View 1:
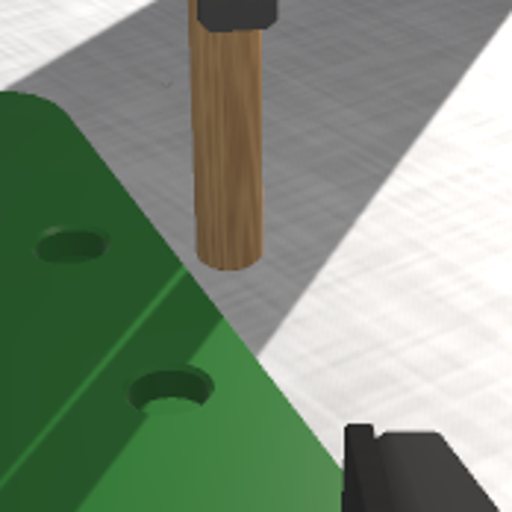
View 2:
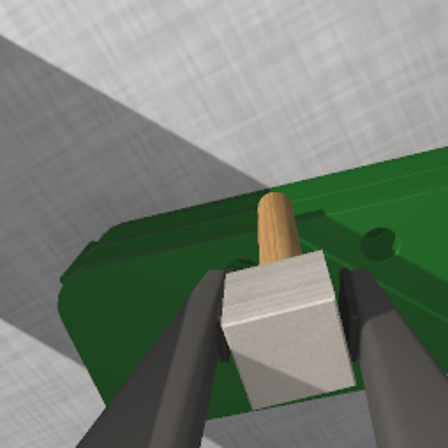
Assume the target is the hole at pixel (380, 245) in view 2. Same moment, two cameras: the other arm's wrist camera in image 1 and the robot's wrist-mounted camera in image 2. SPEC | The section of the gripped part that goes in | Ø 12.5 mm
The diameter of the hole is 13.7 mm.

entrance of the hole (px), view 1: (168, 388)
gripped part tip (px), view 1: (229, 254)
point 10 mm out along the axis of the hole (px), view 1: (165, 338)
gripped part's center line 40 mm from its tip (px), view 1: (225, 62)
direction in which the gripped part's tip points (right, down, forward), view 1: [0.04, 0.82, 0.58]
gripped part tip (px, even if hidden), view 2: (275, 207)
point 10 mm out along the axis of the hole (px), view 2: (385, 258)
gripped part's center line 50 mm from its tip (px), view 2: (282, 276)
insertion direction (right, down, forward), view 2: [-0.01, -0.41, 0.91]
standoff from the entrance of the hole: 1.7 mm
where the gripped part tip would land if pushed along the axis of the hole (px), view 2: (275, 205)
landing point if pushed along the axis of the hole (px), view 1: (229, 262)
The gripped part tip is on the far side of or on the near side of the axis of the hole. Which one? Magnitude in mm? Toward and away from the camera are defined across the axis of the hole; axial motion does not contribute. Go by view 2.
near side, 23.7 mm
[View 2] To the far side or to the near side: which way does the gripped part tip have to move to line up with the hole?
far side
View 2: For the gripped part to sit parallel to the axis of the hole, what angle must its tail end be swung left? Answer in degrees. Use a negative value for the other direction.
4
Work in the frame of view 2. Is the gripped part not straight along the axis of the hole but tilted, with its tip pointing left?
yes
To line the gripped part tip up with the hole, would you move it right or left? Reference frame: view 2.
right
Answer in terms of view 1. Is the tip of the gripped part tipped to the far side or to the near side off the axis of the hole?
far side
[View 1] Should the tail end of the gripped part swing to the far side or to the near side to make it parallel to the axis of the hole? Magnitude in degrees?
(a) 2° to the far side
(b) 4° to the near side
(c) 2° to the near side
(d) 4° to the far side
d
